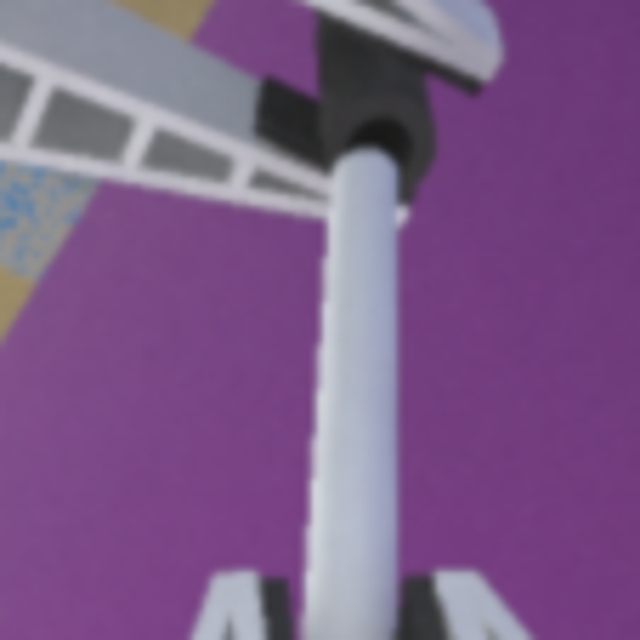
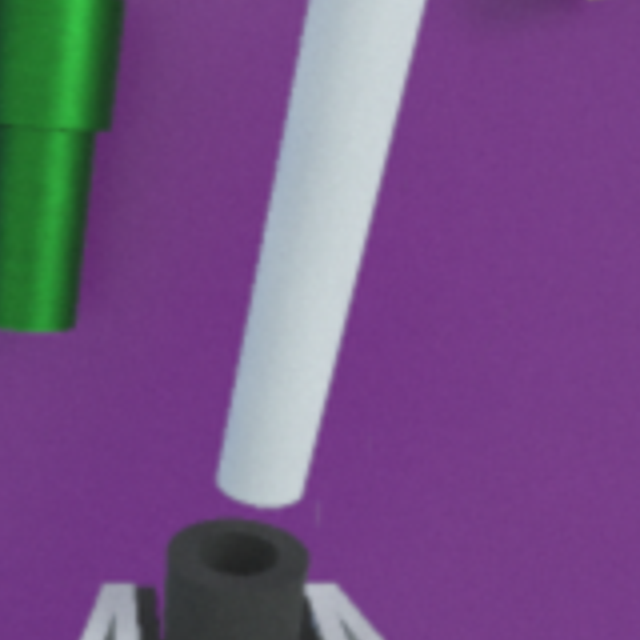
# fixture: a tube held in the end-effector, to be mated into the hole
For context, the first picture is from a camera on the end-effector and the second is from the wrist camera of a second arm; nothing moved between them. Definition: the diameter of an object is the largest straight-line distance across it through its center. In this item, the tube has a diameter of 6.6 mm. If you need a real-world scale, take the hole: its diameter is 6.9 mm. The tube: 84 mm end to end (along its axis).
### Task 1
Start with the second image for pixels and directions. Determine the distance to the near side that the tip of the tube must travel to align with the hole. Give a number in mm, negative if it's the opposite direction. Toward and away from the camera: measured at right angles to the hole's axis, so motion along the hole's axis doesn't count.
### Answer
-1.6

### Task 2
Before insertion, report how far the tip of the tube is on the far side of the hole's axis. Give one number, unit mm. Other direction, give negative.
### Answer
-1.6

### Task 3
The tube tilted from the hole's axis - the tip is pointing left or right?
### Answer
left

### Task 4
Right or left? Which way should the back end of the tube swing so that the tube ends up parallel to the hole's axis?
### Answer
left

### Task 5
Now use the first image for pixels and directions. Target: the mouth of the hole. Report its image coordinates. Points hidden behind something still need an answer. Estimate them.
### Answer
(379,149)

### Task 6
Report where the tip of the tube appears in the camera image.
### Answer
(364,180)

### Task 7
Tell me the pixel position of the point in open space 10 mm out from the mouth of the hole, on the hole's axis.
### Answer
(385,191)

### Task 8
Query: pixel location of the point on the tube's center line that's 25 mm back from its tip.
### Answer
(359,317)

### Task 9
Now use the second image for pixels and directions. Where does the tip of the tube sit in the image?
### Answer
(259,484)

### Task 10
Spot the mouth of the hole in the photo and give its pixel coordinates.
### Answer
(237,553)

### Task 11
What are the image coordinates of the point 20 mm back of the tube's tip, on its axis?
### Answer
(315,228)

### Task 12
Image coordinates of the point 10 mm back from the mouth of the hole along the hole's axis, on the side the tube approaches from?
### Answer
(249,446)

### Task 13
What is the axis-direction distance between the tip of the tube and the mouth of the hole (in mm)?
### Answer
7.5

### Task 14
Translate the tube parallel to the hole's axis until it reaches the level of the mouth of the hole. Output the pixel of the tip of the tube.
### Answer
(249,564)

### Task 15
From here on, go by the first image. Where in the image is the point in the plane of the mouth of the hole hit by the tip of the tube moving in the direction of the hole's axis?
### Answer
(361,149)
